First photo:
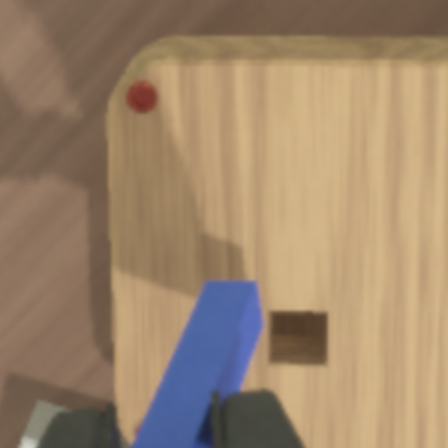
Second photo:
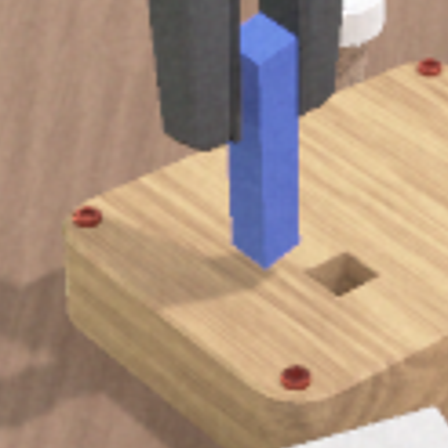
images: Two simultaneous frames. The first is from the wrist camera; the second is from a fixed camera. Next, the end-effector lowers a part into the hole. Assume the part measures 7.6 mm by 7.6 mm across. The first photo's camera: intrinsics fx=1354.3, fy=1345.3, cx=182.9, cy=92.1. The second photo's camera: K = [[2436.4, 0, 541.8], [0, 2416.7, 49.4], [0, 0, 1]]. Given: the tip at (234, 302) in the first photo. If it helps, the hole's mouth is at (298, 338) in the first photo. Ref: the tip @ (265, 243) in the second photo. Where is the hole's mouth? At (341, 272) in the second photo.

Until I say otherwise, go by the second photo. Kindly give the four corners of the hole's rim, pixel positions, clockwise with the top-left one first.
(303, 270), (345, 250), (379, 274), (338, 295)

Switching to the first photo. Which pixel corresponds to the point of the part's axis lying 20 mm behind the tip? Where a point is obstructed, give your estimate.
(201, 384)

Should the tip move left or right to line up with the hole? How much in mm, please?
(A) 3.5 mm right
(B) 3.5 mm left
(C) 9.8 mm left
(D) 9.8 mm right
D

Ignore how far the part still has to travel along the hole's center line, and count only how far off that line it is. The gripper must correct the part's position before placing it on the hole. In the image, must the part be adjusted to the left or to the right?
To the right

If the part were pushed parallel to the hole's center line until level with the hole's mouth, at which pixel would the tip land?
(237, 288)

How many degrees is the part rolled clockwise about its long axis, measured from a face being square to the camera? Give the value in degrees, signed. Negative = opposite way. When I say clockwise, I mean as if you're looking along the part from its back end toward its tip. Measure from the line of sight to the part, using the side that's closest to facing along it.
-26.3

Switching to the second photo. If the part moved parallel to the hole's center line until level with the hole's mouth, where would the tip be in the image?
(265, 271)

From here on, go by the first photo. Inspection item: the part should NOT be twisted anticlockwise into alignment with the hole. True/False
True

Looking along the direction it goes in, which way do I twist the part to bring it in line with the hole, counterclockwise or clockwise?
Twist it 6.1° clockwise.

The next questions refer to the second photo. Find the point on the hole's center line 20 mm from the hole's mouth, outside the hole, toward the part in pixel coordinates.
(342, 170)

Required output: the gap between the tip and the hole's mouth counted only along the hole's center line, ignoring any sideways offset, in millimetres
5.6

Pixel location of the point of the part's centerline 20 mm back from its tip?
(263, 160)

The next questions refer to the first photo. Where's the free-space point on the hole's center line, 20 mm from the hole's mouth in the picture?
(295, 399)

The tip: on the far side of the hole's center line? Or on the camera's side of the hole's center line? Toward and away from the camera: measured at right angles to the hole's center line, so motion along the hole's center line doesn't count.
Camera's side

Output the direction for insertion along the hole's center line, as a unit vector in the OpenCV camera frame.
[0.10, -0.24, 0.97]

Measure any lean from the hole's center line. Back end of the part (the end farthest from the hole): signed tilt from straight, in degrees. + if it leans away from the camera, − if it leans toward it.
11.4°

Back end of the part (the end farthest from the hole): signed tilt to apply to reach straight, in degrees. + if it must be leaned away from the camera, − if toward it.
-11.4°

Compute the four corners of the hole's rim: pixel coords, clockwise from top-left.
(269, 311), (327, 312), (326, 365), (269, 363)

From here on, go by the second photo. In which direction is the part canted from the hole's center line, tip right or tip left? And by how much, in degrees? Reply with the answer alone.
0.6° right

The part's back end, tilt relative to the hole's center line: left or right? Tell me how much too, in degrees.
0.6° left
